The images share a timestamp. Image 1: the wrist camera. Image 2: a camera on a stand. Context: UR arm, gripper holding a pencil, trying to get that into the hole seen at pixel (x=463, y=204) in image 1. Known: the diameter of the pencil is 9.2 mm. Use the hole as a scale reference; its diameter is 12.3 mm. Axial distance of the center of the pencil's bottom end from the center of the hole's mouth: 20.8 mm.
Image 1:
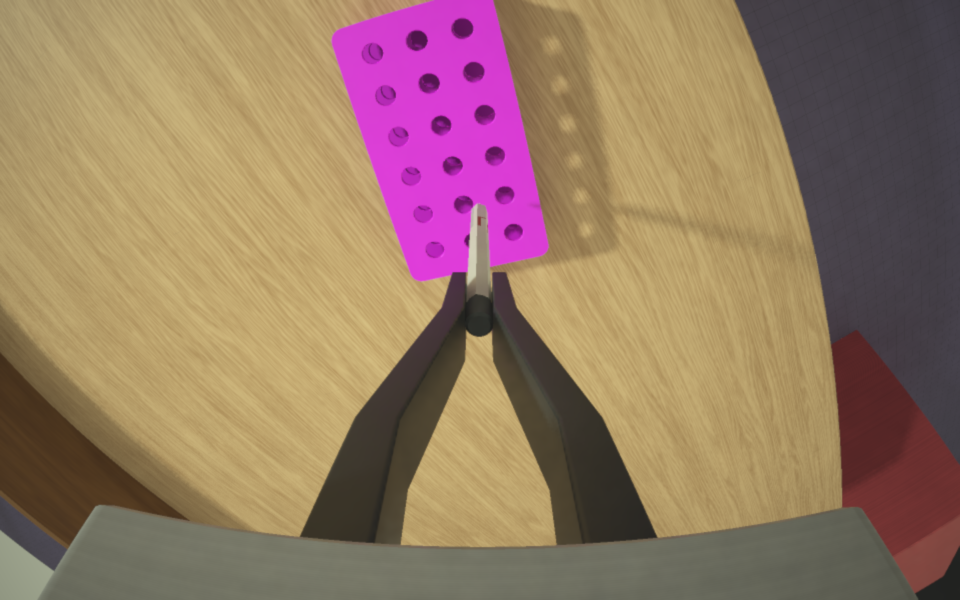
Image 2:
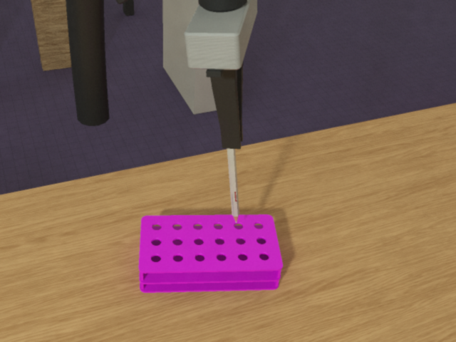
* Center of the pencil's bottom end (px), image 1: (479, 204)
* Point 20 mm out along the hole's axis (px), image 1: (463, 217)
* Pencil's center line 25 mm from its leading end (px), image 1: (479, 216)
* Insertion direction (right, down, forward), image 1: [0.00, -0.55, 0.84]
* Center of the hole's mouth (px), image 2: (240, 240)
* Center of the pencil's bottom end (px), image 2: (236, 222)
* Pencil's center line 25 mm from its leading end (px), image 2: (235, 208)
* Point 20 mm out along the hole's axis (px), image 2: (242, 229)
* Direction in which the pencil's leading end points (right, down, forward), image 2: [0.06, 0.78, 0.62]
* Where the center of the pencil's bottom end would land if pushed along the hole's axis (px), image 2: (234, 234)
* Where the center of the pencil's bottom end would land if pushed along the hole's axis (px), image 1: (479, 191)
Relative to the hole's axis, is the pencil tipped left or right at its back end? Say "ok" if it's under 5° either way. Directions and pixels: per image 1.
ok
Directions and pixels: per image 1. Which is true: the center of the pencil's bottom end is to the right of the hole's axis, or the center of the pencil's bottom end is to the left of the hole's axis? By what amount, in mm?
Right, 10 mm
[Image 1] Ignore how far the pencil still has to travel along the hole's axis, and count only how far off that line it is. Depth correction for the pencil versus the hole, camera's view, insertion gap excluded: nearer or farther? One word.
farther
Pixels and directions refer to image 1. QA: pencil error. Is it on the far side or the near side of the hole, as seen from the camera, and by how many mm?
Near side, 9 mm
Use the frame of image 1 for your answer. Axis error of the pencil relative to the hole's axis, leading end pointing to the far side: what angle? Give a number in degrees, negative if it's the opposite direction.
8
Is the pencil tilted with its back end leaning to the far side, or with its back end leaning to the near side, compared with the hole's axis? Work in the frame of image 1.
Near side
